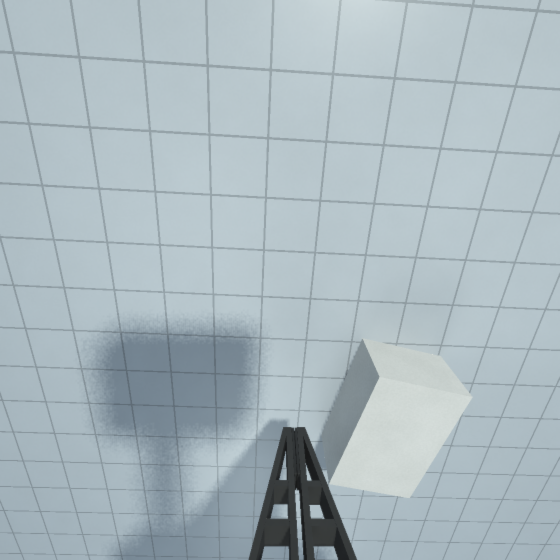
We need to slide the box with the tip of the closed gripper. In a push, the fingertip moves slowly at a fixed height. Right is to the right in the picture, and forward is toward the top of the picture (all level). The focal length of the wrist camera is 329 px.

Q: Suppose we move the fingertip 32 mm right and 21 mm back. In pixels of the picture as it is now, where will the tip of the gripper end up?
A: [363, 468]

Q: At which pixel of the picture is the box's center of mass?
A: [386, 418]

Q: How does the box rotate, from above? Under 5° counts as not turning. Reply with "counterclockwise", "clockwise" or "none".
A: counterclockwise

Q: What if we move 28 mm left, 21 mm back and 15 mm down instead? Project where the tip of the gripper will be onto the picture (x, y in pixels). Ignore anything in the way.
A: [235, 442]
